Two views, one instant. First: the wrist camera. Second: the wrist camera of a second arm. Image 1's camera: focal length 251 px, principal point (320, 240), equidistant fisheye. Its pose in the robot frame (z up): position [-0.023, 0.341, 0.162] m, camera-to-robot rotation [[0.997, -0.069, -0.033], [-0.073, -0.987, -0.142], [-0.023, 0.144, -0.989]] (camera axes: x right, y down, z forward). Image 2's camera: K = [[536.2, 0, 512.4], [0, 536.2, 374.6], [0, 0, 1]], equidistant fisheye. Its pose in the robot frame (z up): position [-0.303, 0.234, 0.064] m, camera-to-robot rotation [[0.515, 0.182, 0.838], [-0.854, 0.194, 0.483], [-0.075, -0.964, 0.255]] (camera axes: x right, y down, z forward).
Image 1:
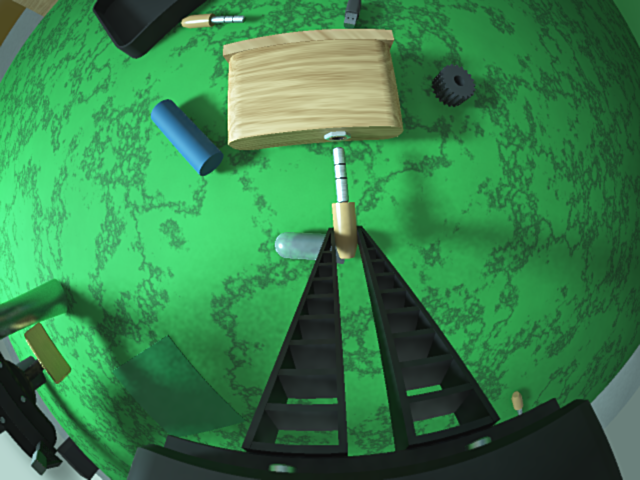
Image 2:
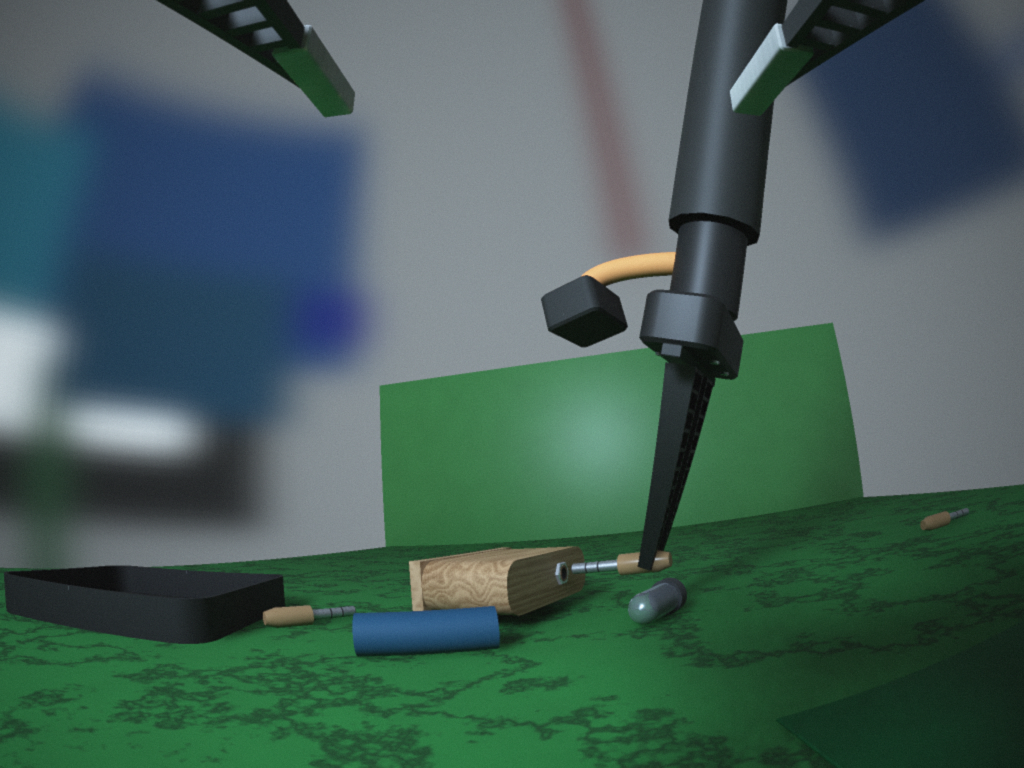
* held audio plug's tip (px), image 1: (338, 148)
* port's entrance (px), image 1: (338, 138)
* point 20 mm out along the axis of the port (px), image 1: (341, 173)
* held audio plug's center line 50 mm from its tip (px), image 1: (346, 240)
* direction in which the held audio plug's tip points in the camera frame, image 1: [-0.08, -0.99, -0.11]
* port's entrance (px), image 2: (563, 573)
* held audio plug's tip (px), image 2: (572, 568)
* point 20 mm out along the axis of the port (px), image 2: (595, 572)
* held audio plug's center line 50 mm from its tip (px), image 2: (654, 561)
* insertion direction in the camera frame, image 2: [-0.86, 0.19, 0.48]
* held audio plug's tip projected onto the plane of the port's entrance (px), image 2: (563, 569)
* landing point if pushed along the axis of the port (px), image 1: (337, 137)
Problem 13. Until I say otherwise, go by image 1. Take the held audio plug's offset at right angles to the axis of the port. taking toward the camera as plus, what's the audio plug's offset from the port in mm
+2.5 mm
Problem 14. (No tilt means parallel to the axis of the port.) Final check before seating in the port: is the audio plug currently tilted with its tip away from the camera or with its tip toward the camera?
It is tilted with its tip 2° away from the camera.
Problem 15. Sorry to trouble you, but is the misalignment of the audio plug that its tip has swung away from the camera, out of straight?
Yes
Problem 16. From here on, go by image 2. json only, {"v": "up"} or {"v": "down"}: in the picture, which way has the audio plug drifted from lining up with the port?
{"v": "up"}
